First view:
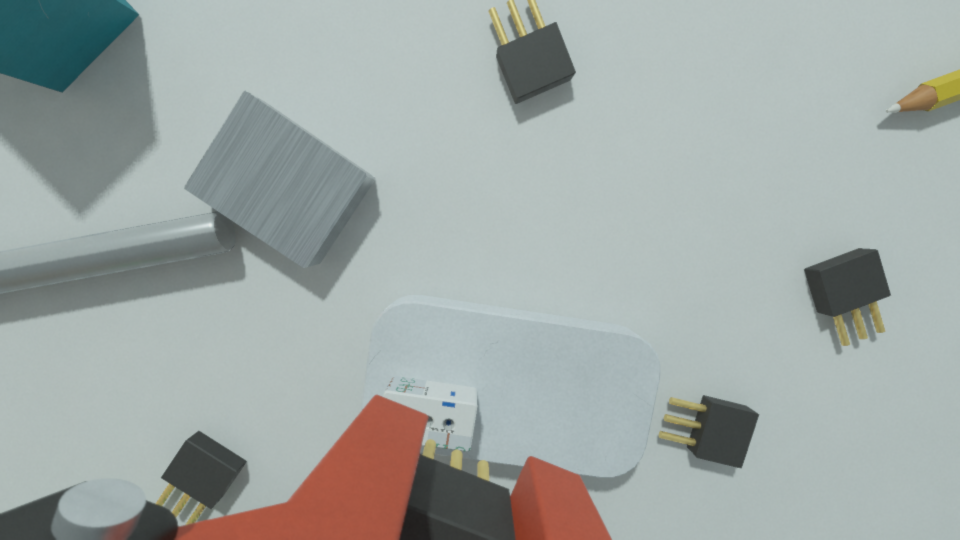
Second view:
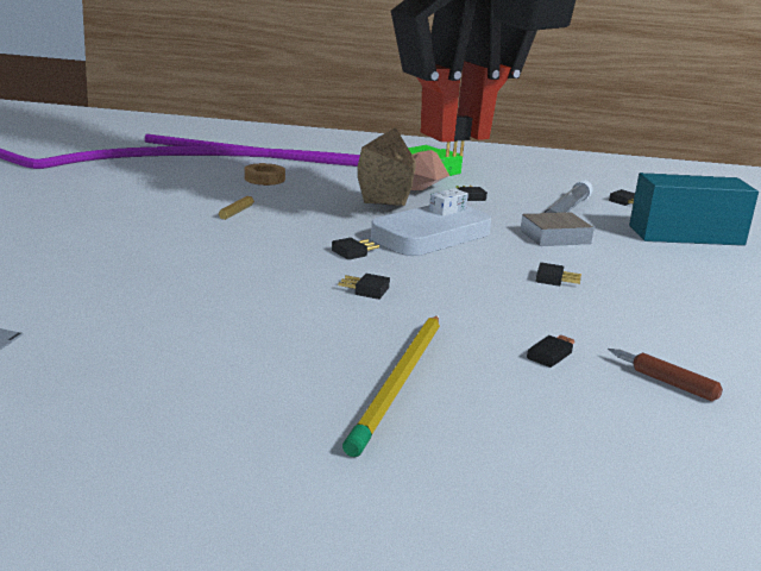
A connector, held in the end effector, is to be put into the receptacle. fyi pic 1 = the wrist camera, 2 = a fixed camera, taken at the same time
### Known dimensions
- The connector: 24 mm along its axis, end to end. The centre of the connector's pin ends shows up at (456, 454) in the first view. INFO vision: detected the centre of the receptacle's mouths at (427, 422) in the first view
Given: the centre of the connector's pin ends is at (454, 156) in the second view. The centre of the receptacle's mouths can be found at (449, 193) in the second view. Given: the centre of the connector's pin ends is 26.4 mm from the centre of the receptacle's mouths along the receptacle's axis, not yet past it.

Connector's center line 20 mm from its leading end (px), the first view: (451, 527)
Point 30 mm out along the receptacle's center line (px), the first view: (409, 496)
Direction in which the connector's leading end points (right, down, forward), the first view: [-0.01, -0.10, 0.99]
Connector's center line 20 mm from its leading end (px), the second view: (457, 123)
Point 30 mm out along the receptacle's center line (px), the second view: (454, 146)
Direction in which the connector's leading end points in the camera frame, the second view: [-0.08, 0.92, 0.38]
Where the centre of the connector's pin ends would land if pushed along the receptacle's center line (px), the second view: (449, 198)
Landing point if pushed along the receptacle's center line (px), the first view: (461, 398)
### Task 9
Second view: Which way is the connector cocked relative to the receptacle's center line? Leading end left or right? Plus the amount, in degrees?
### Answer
0°
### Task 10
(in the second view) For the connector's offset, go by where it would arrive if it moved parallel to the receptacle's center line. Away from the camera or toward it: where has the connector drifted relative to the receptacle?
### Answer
Toward it
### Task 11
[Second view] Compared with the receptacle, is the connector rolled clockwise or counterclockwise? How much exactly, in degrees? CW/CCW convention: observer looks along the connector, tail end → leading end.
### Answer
Clockwise, 14°
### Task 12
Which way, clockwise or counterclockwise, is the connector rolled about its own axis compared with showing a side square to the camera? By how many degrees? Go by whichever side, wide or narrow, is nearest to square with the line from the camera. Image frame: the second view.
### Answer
Can't tell exactly from this view: probably between 13° counterclockwise and 41° counterclockwise. A closer look or another angle would help.
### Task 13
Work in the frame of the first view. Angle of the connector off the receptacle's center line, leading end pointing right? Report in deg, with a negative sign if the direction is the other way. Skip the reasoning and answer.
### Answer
0
